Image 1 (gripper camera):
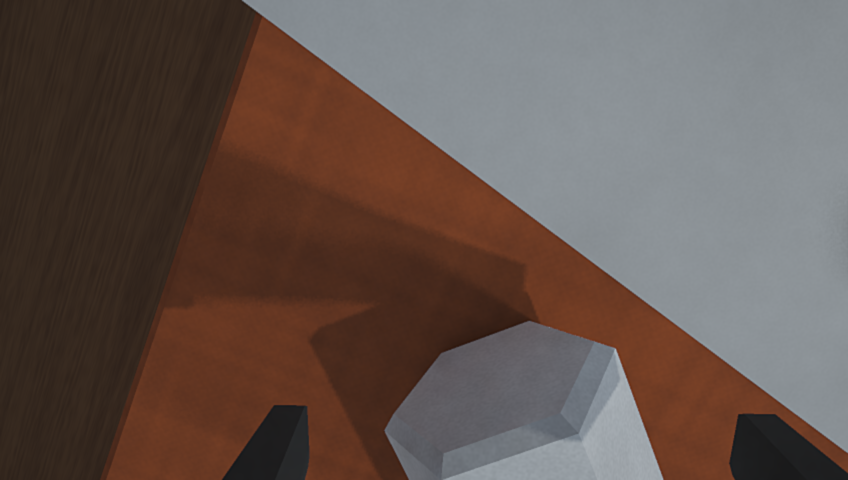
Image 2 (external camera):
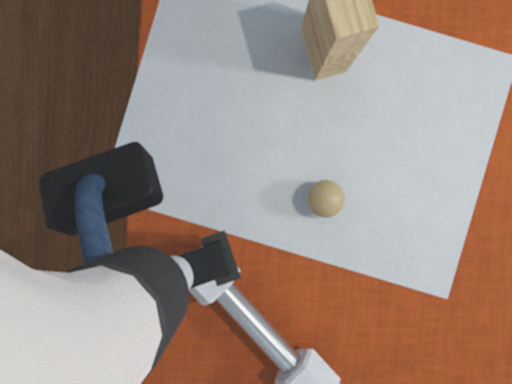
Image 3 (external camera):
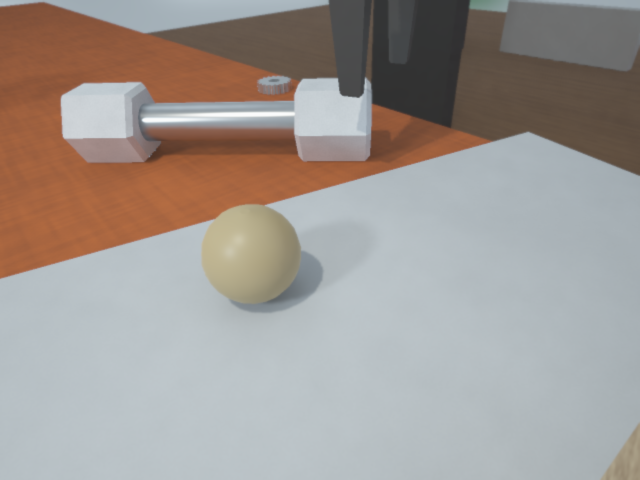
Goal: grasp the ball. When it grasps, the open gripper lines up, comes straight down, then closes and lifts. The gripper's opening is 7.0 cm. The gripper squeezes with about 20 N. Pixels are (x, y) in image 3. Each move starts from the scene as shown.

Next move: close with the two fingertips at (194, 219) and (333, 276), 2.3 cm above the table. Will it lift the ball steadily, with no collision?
Yes.

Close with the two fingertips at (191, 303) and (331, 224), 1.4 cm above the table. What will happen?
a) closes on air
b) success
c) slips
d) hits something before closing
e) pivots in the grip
b

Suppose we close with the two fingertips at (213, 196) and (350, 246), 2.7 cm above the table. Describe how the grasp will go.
It slips out as the fingers close.

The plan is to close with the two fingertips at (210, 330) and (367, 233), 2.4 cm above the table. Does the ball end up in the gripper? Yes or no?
No

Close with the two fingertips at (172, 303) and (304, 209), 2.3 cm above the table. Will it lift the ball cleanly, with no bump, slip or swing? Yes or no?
Yes

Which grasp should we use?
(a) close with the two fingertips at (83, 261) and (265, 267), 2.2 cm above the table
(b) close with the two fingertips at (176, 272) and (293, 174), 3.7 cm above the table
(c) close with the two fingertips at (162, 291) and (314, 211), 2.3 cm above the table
(c)
